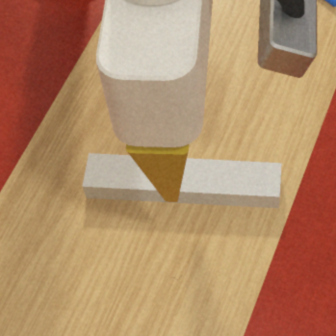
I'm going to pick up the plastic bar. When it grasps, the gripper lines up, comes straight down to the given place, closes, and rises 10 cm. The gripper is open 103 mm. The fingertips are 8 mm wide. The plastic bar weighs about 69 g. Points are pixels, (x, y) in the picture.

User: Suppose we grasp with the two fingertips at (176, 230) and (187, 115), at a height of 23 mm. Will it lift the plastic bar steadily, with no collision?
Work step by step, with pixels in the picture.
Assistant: Way in: clear.
Between the pads: nothing. They close 6 mm short of it.
Answer: No.
